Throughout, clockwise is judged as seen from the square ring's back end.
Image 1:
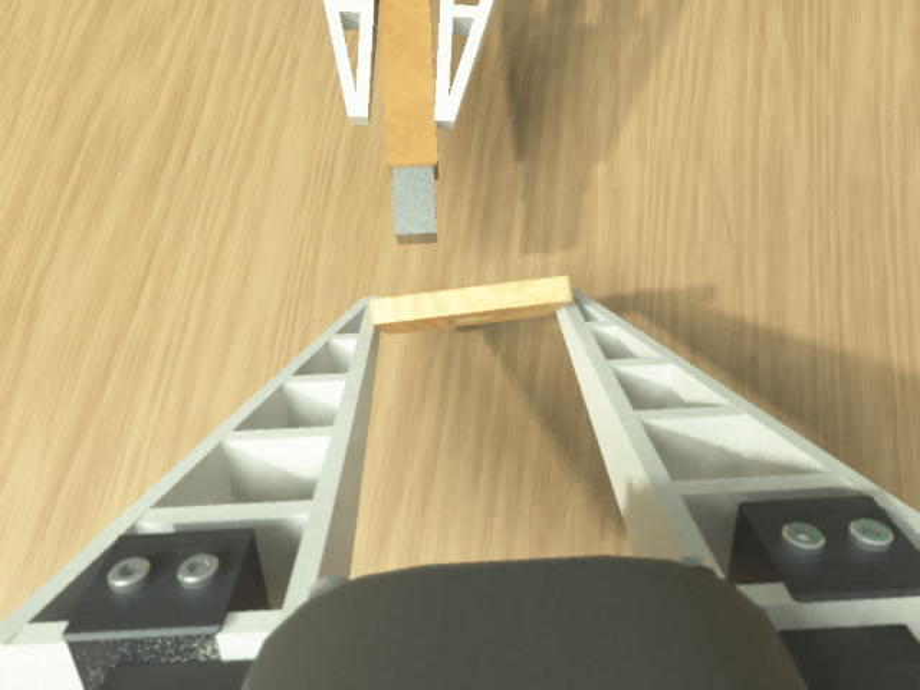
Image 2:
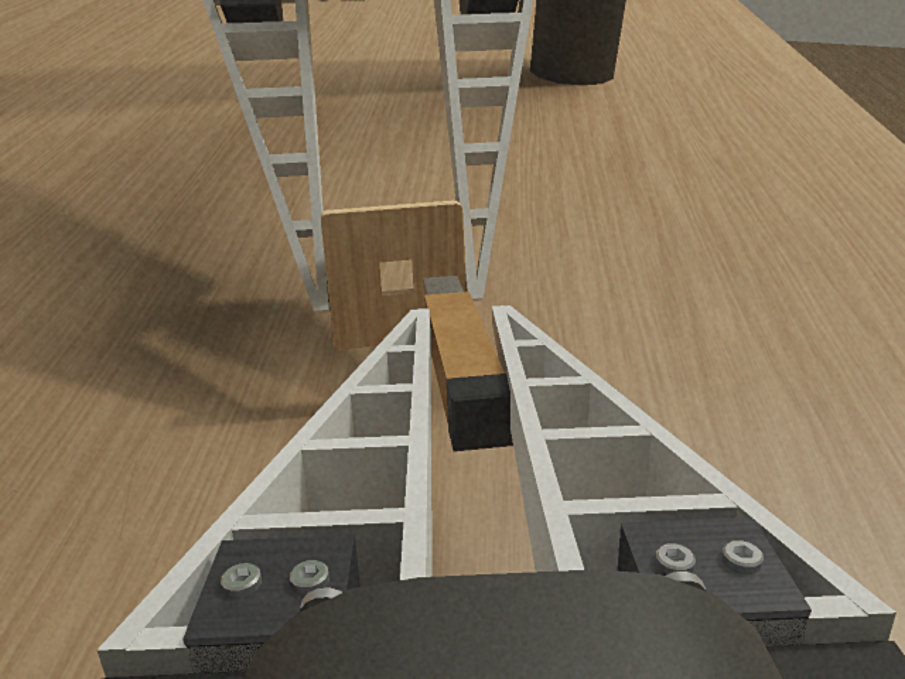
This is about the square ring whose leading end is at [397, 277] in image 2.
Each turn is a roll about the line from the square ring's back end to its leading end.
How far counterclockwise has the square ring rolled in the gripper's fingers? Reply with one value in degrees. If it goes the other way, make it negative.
0
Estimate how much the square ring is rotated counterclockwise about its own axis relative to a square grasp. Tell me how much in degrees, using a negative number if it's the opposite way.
0
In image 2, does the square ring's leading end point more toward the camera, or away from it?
toward
